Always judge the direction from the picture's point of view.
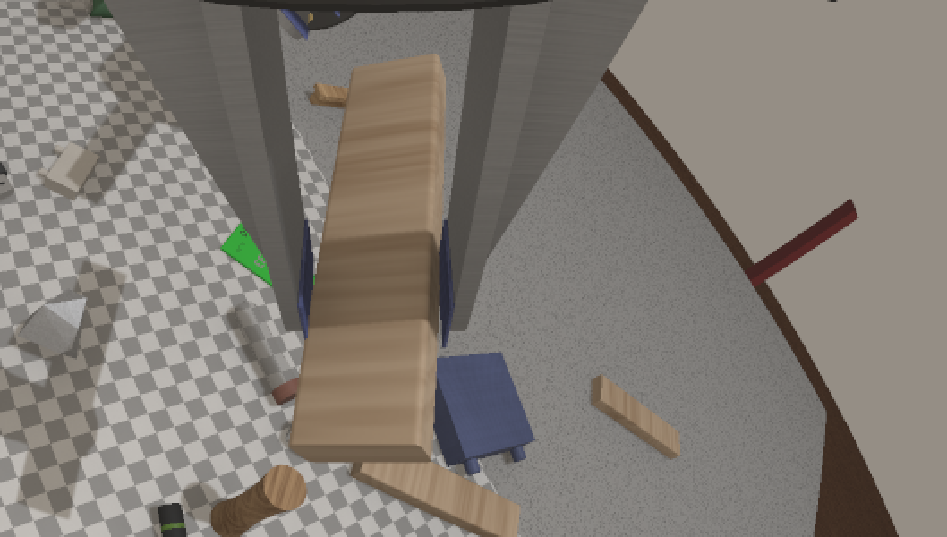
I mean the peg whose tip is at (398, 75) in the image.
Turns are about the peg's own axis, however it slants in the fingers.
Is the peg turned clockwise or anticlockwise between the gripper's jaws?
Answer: Anticlockwise
